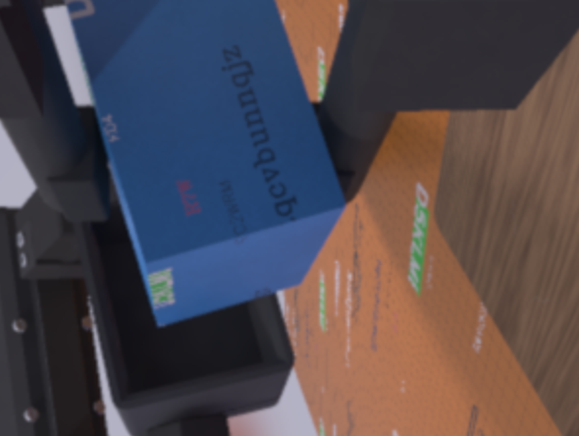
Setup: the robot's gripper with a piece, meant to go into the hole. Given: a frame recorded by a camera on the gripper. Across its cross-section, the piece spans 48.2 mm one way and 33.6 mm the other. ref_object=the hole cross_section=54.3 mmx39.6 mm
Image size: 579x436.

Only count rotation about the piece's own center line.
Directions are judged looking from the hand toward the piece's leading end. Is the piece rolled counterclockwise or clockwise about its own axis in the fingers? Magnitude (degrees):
16° counterclockwise
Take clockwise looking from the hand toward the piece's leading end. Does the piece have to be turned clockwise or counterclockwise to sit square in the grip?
clockwise
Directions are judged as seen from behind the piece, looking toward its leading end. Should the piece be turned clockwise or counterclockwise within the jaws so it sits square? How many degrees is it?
16° clockwise
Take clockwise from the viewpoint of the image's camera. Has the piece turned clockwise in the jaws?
no
